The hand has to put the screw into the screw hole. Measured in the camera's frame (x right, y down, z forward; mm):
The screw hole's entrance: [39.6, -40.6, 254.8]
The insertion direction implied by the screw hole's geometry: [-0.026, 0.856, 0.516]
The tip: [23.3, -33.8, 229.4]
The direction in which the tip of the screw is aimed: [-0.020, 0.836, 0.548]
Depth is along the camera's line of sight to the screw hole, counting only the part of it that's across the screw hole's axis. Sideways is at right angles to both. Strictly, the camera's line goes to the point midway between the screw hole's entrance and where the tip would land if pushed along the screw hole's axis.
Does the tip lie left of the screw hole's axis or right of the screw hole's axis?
Left
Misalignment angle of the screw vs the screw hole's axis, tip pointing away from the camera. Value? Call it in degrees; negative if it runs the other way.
2.2
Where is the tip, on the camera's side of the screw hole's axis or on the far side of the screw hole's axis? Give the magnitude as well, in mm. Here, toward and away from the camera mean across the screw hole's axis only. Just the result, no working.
27 mm to the camera's side
